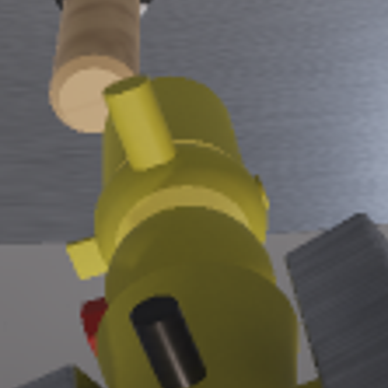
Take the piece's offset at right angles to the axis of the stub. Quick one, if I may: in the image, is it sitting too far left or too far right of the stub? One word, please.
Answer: right

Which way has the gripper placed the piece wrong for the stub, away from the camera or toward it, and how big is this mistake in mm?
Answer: Toward the camera, 1.5 mm.

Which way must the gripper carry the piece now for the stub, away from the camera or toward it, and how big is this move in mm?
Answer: Away from the camera, 1.5 mm.

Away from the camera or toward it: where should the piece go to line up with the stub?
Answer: Away from it

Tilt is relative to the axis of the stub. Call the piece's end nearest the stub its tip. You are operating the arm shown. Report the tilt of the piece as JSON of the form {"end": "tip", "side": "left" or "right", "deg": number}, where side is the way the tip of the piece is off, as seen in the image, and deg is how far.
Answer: {"end": "tip", "side": "left", "deg": 1.6}

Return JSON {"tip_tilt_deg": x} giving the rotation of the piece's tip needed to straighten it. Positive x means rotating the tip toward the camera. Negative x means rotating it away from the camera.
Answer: {"tip_tilt_deg": 6.2}

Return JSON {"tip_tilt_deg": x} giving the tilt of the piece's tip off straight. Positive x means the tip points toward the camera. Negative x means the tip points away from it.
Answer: {"tip_tilt_deg": -6.2}
